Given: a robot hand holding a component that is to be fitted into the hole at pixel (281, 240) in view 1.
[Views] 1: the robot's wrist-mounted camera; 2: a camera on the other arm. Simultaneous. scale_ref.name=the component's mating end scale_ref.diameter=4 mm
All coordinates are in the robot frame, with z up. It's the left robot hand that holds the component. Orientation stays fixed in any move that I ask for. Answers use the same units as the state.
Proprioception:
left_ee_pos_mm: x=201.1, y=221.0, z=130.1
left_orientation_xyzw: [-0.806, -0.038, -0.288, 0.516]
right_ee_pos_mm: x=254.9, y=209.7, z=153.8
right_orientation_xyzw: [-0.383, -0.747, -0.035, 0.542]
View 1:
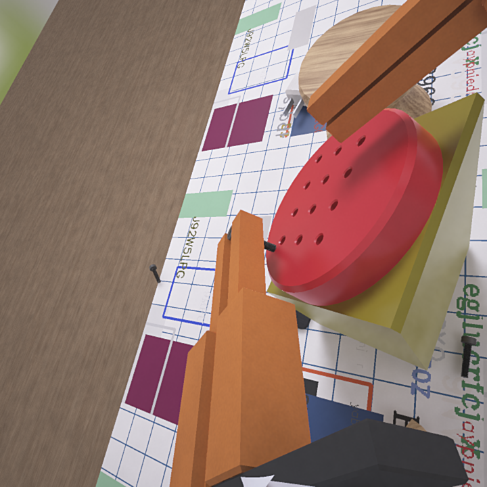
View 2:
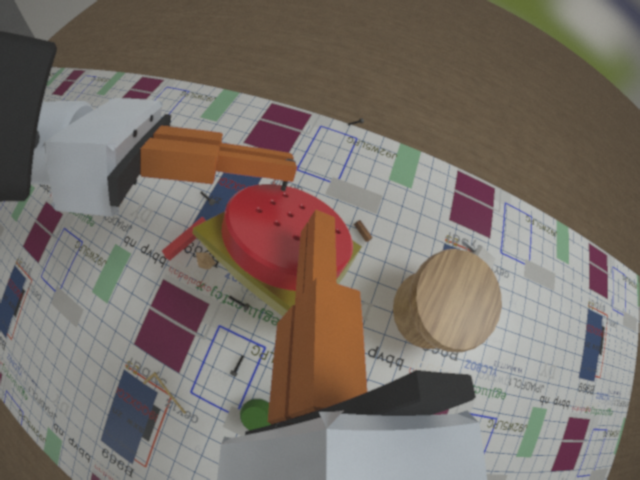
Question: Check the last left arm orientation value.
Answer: [-0.806, -0.038, -0.288, 0.516]

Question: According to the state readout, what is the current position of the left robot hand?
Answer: x=201.1, y=221.0, z=130.1
